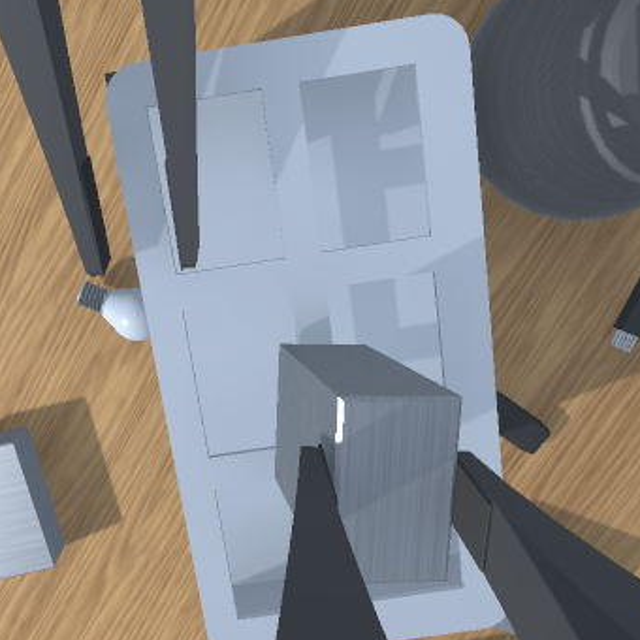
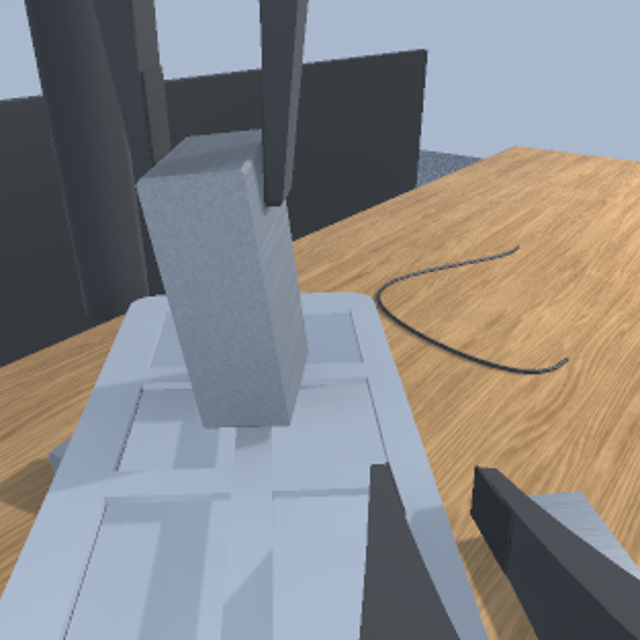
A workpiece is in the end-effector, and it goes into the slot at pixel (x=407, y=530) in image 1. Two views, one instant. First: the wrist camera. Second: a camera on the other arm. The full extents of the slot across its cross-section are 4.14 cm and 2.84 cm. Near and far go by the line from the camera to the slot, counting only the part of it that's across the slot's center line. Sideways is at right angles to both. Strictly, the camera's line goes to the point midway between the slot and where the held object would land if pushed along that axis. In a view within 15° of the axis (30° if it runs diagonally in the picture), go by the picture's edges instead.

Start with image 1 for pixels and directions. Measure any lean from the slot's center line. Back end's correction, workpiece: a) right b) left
b

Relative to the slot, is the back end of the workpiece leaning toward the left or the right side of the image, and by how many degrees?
Toward the right side, 8 degrees

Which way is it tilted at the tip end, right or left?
left

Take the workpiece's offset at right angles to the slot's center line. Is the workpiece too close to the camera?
Yes.

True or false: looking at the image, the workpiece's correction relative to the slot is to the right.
True

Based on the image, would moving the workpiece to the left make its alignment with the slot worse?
Yes

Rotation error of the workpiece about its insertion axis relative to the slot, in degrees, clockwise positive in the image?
+11

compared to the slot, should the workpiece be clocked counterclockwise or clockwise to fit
counterclockwise

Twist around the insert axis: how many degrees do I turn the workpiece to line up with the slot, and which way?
11°, counterclockwise
